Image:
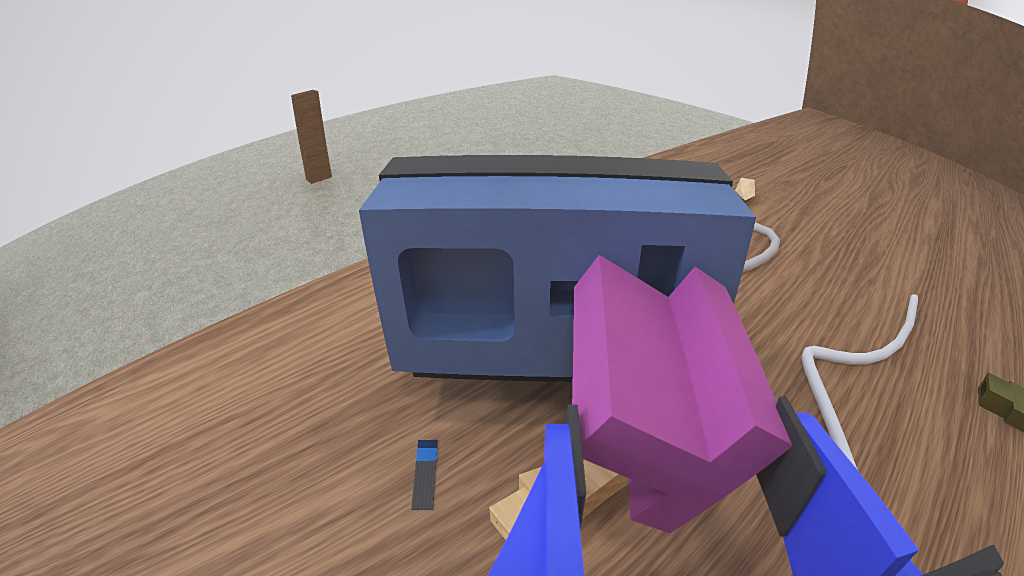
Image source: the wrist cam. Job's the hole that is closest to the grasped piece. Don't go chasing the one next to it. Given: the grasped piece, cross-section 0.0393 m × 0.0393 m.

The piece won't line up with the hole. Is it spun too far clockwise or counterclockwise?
It's spun 30° too far clockwise.

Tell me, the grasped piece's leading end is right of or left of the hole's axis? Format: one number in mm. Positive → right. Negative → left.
7

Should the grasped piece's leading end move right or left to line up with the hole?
Left

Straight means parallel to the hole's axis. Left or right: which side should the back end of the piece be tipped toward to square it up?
Right

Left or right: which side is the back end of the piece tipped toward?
Left

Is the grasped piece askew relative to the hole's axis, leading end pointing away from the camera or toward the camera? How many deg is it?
4° away

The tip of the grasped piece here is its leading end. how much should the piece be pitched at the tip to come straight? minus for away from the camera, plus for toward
+4°
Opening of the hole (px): [613, 300]
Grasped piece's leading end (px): [638, 302]
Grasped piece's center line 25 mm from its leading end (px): [648, 353]
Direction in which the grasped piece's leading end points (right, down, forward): [0.11, -0.52, 0.85]
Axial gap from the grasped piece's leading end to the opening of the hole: 2 mm
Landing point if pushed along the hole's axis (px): [637, 298]
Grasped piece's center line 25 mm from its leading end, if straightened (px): [652, 356]
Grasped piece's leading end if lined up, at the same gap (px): [614, 303]
